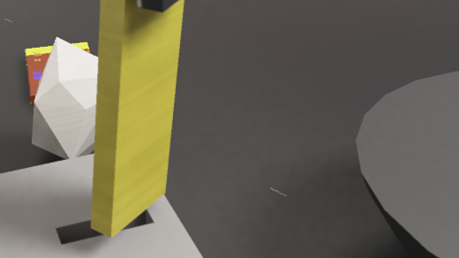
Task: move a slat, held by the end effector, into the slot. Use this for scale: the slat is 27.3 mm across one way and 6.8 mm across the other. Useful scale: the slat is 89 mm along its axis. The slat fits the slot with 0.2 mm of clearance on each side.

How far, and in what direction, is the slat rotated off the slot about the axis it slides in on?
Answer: 36 degrees counterclockwise
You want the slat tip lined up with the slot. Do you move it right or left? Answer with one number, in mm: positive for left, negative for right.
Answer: 7
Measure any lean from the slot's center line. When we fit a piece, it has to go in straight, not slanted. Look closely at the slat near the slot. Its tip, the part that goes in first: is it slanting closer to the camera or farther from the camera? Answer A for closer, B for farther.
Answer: A
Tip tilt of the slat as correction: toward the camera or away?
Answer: As correction, the tip should be tilted 4° away from the camera.
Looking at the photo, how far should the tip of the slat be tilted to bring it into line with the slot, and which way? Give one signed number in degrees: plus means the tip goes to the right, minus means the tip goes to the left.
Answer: 5°
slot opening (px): (104, 225)
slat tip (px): (129, 210)
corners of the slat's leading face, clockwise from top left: (90, 228), (145, 185), (165, 193), (111, 238)
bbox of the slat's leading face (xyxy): [90, 185, 165, 238]
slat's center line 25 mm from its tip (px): (134, 133)
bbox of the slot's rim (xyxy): [55, 207, 154, 244]
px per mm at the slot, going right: 3.5
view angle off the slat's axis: 54 degrees
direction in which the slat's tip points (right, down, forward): [-0.02, 0.90, 0.43]
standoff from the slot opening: 5 mm
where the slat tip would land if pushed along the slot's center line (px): (129, 224)
